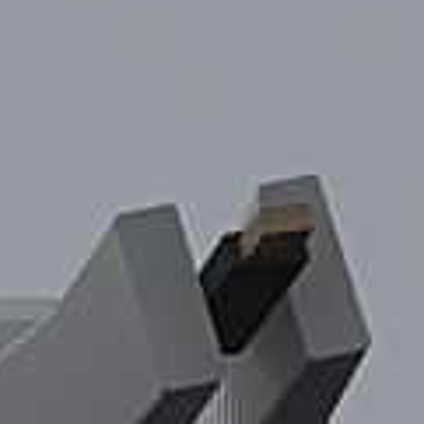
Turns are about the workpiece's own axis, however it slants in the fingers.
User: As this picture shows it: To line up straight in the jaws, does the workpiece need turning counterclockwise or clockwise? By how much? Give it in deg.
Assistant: Counterclockwise, 6°
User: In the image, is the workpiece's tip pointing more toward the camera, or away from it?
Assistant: Toward
